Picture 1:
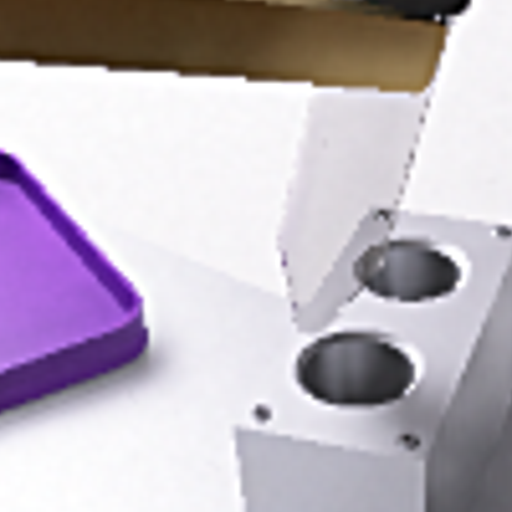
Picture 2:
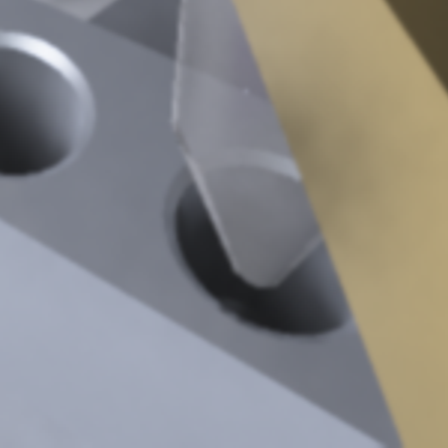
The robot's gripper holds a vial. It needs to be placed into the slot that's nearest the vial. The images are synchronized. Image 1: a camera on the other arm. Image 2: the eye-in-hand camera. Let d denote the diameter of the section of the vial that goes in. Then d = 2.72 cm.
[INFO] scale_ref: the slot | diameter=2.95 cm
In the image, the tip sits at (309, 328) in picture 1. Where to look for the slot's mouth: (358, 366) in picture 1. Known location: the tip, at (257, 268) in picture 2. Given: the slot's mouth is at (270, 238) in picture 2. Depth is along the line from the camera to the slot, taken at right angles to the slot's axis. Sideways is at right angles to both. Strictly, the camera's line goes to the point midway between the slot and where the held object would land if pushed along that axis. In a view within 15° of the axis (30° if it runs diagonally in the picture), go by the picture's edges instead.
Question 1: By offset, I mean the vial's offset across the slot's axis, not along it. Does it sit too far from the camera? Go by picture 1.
Yes.
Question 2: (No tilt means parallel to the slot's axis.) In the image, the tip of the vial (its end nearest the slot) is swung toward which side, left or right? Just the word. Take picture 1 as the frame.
left
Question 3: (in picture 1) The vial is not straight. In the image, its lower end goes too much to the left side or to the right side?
left
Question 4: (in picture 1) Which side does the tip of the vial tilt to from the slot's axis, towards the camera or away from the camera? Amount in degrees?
Towards, 2°
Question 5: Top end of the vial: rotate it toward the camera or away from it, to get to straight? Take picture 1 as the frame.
Toward
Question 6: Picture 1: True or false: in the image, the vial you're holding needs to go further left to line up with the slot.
False
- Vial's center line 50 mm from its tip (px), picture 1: (355, 156)
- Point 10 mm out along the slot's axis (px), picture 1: (356, 335)
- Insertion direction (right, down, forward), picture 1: [0.00, 0.88, 0.47]
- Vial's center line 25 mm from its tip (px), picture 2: (272, 135)
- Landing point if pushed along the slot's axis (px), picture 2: (247, 301)
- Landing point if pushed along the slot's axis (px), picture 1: (311, 359)
